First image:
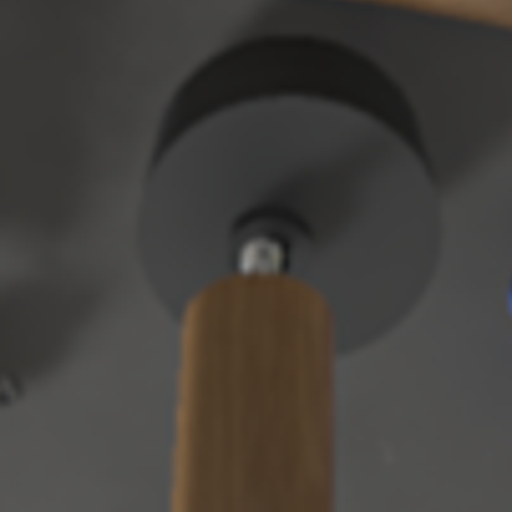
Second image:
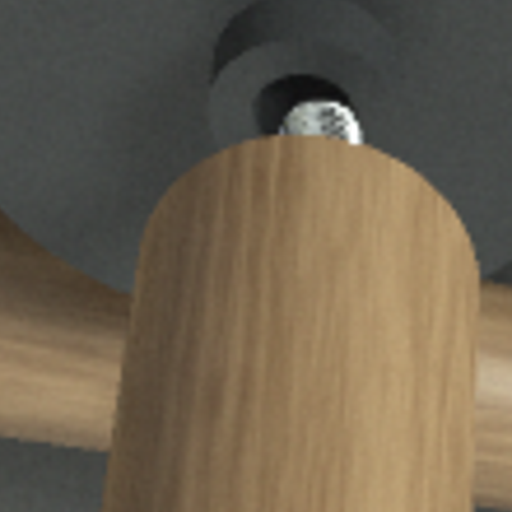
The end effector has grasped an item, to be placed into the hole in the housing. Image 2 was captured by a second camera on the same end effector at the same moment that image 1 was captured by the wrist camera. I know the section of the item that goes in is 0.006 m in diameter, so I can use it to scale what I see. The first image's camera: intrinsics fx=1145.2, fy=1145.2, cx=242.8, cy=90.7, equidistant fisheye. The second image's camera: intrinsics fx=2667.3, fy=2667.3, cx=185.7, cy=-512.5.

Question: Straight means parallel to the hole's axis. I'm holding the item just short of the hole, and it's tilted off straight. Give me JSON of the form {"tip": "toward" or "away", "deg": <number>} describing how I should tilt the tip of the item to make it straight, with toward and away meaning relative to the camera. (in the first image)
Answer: {"tip": "away", "deg": 9}

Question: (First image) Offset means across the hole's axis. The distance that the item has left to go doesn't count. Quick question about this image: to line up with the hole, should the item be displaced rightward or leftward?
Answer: It should be displaced rightward.

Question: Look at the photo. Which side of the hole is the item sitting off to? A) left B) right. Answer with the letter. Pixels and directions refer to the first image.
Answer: A

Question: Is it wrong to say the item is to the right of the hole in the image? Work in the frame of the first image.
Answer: Yes

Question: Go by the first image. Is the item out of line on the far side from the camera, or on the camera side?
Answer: On the camera side, 1.0 mm.

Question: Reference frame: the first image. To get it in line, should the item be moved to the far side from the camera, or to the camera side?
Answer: To the far side from the camera, 1.0 mm.

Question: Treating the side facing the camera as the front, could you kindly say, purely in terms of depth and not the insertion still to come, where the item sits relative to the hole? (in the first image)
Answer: In front of it
